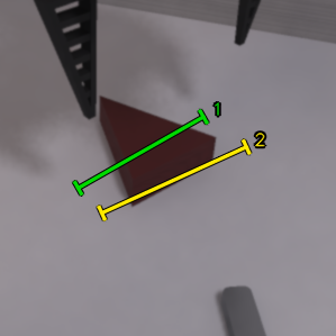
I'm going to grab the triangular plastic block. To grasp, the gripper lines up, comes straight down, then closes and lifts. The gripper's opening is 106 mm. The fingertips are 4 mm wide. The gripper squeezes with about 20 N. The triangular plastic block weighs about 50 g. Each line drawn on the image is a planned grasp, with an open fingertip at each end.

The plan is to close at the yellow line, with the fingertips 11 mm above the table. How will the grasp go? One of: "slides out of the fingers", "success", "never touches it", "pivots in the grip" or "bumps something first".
never touches it
